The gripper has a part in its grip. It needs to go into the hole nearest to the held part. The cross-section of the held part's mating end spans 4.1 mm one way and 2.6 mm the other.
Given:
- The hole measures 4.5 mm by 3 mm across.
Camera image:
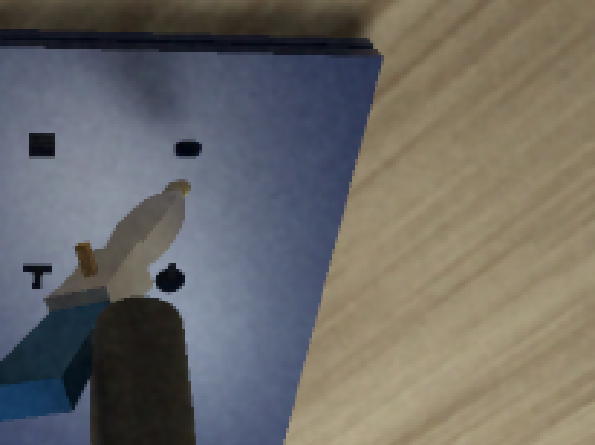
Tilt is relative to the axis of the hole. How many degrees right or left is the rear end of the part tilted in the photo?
15.7° left.
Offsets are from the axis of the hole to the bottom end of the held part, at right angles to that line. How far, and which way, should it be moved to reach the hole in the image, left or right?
3.3 mm right
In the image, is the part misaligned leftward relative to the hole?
Yes
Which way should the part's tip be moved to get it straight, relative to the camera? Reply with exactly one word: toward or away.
toward
